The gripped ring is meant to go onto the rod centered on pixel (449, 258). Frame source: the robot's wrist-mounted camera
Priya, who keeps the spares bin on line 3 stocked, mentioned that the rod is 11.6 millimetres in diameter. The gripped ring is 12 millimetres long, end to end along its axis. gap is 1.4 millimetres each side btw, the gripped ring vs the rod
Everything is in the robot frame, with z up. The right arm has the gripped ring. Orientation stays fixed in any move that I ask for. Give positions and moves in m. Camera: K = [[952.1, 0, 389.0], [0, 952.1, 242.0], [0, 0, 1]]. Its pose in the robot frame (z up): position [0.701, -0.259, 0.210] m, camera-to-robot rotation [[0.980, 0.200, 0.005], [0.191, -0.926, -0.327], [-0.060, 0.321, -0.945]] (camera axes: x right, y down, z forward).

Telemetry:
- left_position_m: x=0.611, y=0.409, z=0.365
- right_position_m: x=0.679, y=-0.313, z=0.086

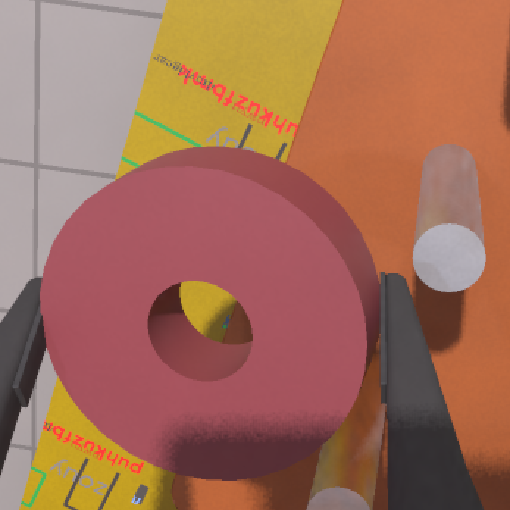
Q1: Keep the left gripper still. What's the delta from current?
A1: x=0.000, y=0.000, z=0.000
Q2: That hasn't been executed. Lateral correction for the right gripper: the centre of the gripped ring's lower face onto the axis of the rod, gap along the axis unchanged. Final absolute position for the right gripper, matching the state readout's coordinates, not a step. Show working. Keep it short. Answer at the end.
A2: Now at x=0.679, y=-0.313, z=0.086
Move by x=0.031, y=0.007, z=0.000
x: 0.679 + 0.031 = 0.710
y: -0.313 + 0.007 = -0.306
z: 0.086 + 0.000 = 0.086
So: x=0.710, y=-0.306, z=0.086
